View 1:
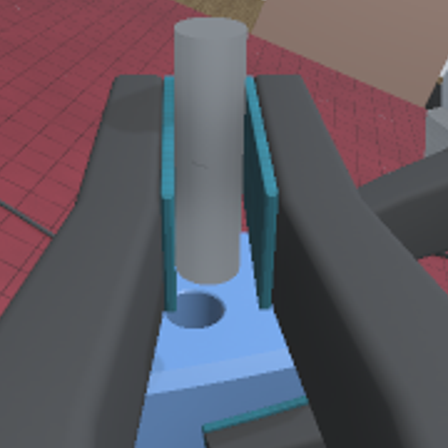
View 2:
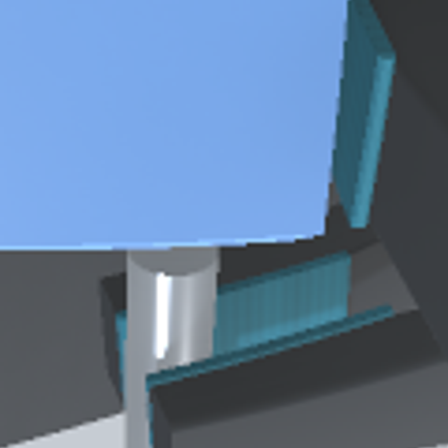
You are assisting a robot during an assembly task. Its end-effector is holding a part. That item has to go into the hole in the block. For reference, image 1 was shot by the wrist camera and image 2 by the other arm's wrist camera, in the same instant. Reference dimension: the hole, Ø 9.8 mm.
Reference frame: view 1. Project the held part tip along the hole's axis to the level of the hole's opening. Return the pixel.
(207, 325)
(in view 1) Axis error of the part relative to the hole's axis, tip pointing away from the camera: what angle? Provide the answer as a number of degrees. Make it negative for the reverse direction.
0
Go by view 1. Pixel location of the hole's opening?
(193, 308)
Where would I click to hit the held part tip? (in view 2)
(173, 248)
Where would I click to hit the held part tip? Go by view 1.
(207, 266)
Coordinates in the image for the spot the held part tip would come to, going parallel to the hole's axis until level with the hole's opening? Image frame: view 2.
(176, 155)
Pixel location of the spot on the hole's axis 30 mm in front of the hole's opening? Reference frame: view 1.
(193, 146)
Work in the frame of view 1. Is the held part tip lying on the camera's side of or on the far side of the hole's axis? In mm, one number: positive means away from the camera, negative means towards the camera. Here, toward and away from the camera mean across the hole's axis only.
-4.4
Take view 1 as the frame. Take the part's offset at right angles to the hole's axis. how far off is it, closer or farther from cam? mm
closer, 4.4 mm
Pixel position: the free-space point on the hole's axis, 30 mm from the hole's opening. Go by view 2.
(124, 366)
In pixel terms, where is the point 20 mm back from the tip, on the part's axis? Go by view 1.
(208, 148)
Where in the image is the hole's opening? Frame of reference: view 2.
(127, 151)
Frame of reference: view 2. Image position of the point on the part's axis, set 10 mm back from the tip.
(170, 318)
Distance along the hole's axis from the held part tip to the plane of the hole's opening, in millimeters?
11.9 mm
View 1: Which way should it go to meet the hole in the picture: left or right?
Left
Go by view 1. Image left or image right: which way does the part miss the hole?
Image right
